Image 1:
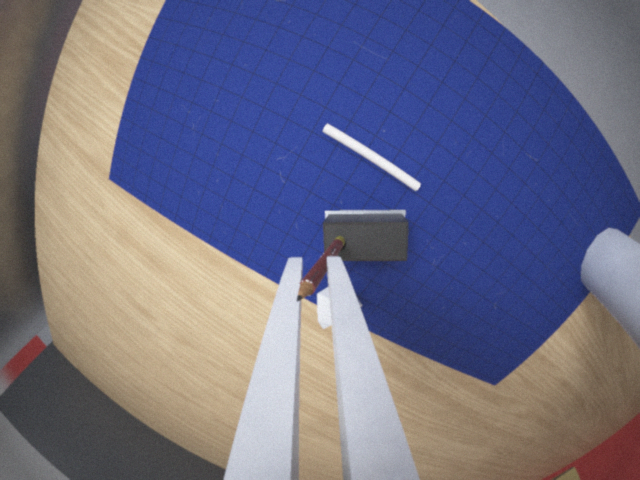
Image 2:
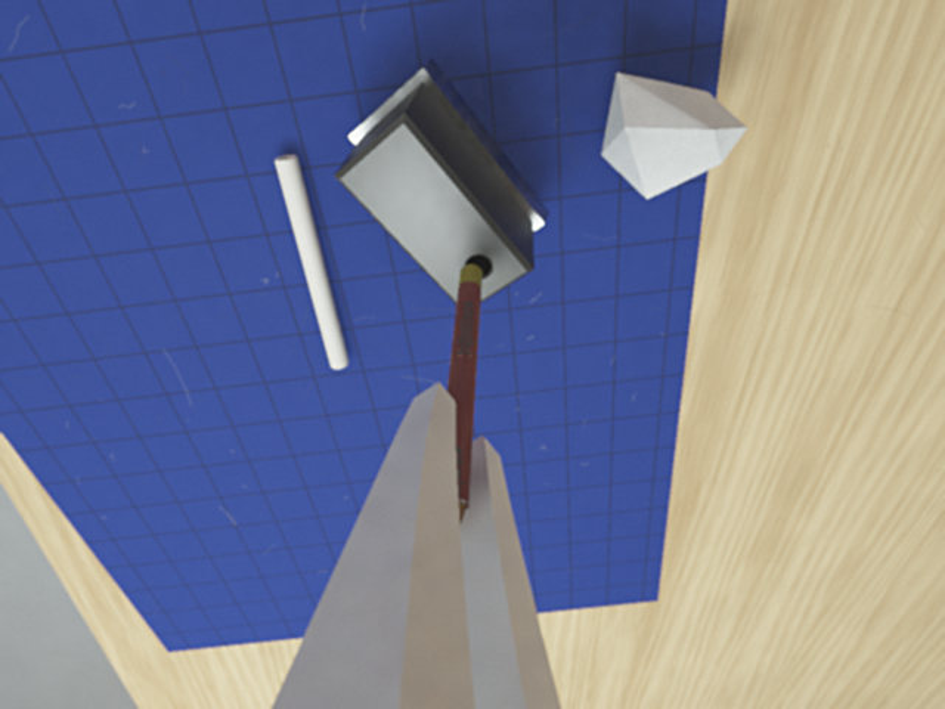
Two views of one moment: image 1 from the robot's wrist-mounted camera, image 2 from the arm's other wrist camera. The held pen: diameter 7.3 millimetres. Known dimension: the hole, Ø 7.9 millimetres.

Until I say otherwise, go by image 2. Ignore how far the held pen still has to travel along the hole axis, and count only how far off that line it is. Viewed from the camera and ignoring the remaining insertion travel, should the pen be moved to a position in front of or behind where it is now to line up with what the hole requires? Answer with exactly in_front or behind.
in_front
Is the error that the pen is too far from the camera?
Yes
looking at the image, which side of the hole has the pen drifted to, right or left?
left
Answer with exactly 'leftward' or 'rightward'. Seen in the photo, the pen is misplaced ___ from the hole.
leftward
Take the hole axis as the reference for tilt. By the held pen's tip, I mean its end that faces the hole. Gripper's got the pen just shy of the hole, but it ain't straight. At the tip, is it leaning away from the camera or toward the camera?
Toward
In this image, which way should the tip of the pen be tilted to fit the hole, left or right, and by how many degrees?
Right, 2 degrees
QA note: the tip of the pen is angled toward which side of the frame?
Left
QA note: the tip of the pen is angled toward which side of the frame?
Left
